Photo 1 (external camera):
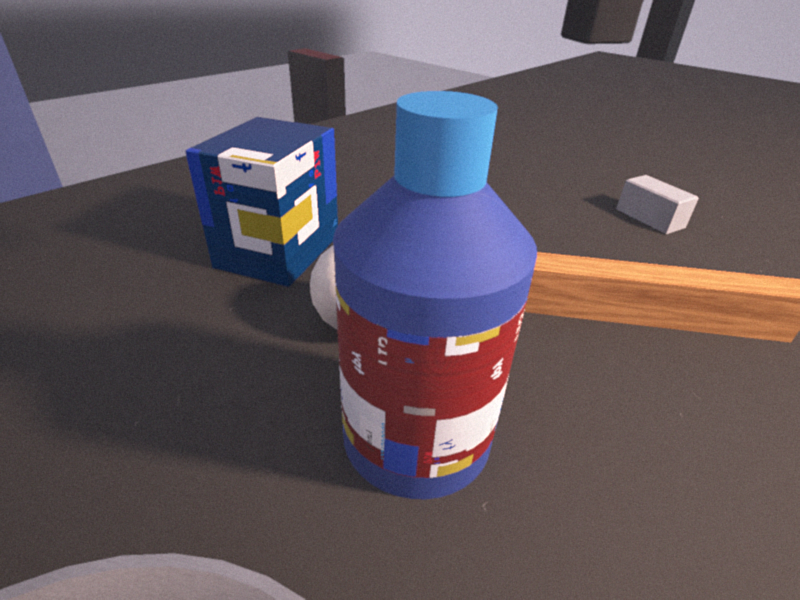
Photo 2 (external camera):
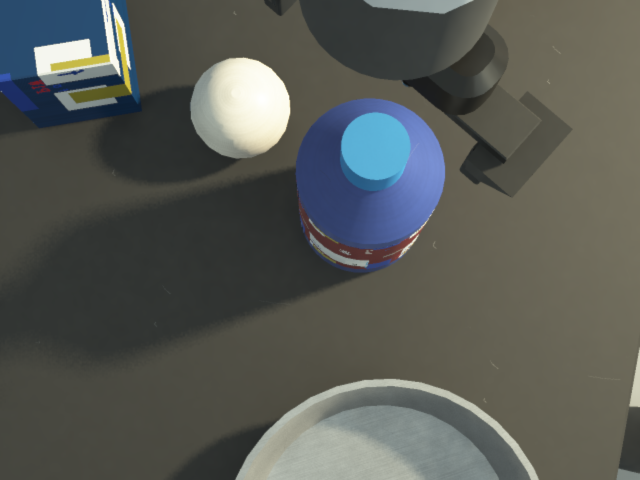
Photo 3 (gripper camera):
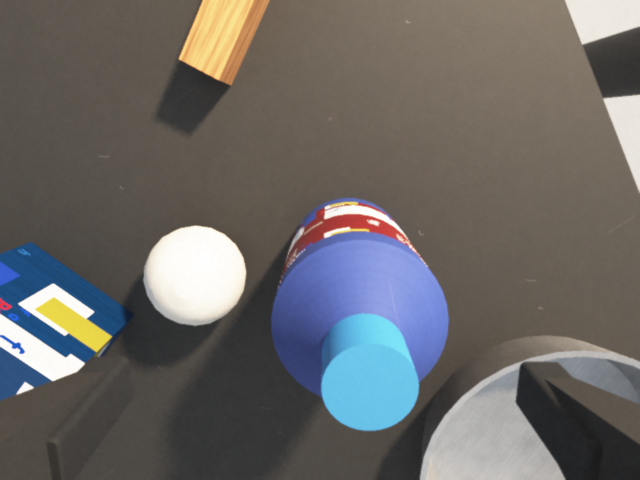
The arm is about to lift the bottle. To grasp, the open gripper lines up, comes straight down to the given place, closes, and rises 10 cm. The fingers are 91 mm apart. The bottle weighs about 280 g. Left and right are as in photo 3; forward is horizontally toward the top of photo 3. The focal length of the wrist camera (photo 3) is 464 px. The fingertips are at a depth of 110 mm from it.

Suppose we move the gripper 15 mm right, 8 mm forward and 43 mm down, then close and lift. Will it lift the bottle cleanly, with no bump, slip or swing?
No

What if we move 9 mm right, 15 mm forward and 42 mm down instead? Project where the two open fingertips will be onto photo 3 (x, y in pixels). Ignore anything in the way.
(208, 264) and (495, 267)

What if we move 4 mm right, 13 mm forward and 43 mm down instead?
(193, 272) and (478, 275)

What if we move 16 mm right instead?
(198, 378) and (584, 383)

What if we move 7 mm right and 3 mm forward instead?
(159, 365) and (548, 370)

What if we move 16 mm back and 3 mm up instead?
(133, 443) and (514, 449)

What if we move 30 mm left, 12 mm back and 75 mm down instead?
(136, 304) and (363, 307)

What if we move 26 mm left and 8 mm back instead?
(26, 406) and (402, 411)

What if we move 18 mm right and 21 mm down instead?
(227, 339) and (553, 342)
